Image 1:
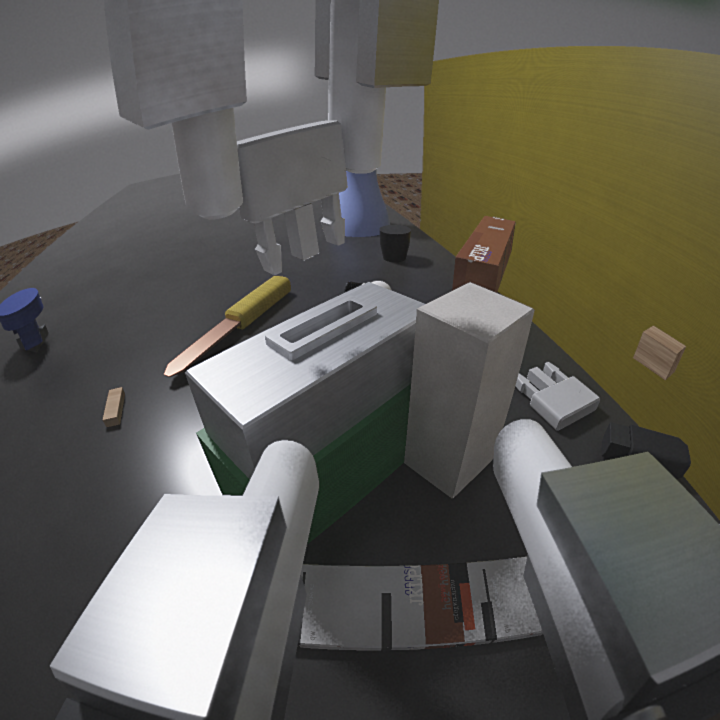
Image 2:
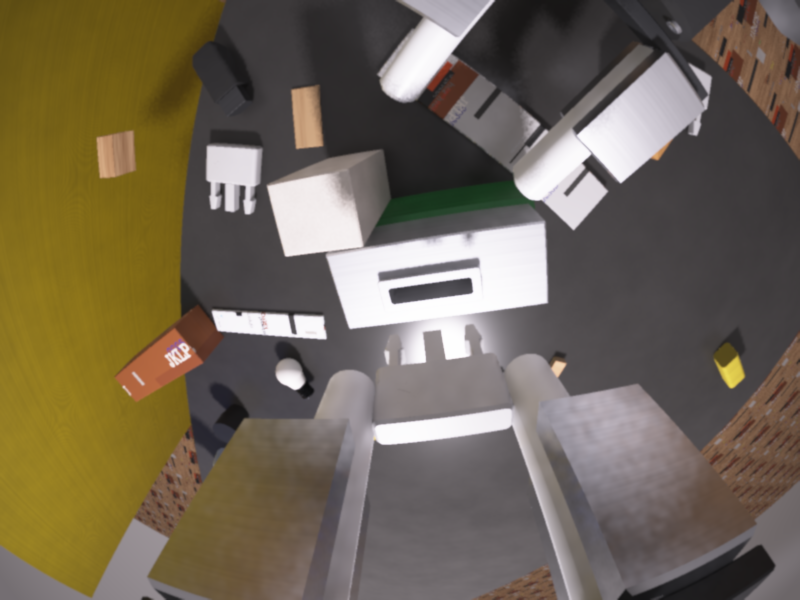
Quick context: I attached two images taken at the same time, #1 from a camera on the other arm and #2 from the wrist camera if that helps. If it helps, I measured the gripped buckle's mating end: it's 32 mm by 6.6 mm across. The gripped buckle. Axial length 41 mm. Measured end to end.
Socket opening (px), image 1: [323, 319]
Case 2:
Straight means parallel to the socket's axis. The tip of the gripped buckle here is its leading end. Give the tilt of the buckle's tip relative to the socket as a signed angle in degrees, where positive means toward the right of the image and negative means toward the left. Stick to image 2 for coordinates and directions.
-5.7°
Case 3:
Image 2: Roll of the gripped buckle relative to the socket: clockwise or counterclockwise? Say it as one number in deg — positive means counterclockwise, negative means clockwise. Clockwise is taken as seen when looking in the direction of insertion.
-2.9
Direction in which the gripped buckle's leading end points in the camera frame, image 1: [0.09, 0.76, 0.64]
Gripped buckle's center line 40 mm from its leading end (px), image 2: [444, 425]
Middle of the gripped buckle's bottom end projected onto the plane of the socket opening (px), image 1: [310, 314]
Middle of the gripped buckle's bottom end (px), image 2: [432, 337]
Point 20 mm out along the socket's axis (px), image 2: [429, 318]
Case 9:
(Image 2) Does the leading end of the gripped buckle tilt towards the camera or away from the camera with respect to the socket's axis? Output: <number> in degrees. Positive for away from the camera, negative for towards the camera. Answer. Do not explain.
1.2
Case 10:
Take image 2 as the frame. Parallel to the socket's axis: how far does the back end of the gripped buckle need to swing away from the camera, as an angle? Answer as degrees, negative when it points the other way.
1.2
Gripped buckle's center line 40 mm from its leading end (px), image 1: [286, 133]
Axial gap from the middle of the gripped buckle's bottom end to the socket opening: 22.0 mm
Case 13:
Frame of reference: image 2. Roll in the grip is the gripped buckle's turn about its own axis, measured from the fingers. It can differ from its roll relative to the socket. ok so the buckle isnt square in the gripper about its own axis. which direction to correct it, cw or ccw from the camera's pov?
cw
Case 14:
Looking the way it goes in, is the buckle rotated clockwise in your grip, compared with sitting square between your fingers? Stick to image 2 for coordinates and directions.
No
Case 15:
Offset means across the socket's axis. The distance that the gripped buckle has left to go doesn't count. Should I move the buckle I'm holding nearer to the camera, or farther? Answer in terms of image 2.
I should move it nearer.
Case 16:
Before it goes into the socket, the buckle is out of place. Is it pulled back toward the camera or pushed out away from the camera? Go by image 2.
Pushed out
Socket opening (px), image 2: [430, 291]
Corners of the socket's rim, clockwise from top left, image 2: [387, 288], [471, 276], [474, 294], [391, 305]
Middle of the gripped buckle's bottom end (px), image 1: [305, 255]
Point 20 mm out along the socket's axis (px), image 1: [319, 265]
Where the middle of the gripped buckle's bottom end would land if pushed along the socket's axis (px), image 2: [434, 305]
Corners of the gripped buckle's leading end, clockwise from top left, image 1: [263, 269], [332, 238], [345, 242], [274, 275]
